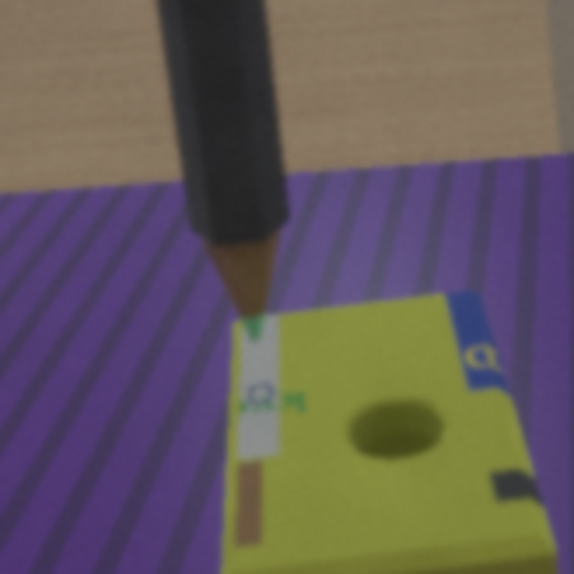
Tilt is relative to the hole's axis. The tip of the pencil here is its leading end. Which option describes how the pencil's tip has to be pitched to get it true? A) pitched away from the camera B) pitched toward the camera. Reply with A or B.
B
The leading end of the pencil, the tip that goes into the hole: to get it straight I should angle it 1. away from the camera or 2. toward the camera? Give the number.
2
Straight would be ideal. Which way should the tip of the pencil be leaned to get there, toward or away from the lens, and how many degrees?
Toward the lens, 2°
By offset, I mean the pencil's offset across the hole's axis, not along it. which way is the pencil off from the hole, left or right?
left
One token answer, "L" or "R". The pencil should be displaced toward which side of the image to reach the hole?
R
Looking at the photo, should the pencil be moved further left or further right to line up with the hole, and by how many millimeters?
Further right, 10 mm
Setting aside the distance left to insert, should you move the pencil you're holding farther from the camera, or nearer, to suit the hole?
Farther
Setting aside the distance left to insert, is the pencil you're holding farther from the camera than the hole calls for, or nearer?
Nearer
